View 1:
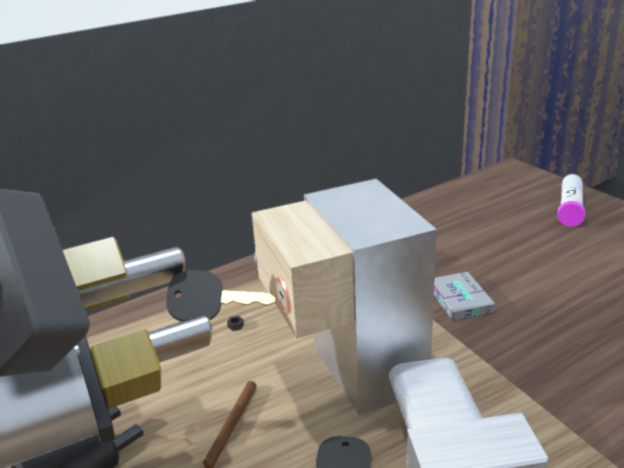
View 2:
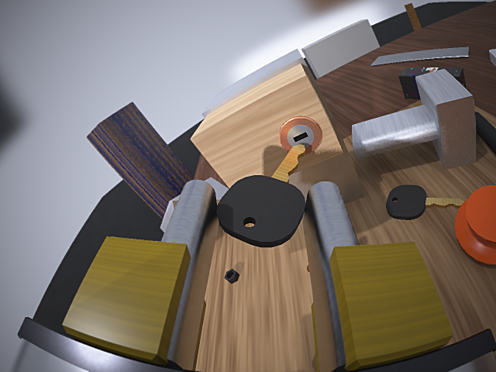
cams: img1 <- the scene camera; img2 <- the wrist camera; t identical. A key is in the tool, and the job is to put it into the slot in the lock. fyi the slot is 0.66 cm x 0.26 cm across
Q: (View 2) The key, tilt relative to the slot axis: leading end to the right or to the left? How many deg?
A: Right, 23°
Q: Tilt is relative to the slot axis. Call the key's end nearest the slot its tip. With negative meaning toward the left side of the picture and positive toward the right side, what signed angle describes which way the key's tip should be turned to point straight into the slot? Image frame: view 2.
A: -23°
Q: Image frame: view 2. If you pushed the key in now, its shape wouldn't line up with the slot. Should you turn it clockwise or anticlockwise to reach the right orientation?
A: Turn it anticlockwise.
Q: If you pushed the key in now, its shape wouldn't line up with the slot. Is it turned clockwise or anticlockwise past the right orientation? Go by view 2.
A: It's turned clockwise past it.
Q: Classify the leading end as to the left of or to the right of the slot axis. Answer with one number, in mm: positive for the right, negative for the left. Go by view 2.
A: 0.0
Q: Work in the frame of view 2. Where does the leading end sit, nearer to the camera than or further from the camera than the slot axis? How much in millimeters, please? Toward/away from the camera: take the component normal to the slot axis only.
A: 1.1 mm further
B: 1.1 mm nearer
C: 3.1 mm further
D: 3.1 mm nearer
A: C
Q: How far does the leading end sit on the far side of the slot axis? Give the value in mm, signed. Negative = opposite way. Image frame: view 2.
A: 3.1
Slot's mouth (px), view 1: [281, 294]
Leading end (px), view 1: [274, 300]
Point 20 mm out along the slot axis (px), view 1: [243, 305]
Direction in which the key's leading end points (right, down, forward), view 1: [1.00, 0.06, 0.02]
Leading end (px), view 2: [301, 146]
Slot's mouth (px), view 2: [300, 137]
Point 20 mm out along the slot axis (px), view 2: [303, 160]
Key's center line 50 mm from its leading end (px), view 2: [247, 228]
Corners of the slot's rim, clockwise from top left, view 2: [292, 137], [305, 131], [308, 136], [295, 142]
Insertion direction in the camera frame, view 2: [0.13, -0.62, 0.77]
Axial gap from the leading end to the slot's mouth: 3.6 mm
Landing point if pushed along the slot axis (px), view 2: [301, 142]
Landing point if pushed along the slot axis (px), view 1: [281, 298]
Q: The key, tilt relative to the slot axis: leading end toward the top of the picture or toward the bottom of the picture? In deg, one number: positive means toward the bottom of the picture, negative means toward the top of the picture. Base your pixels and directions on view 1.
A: 18
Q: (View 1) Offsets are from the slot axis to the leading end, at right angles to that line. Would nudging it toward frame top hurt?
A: No
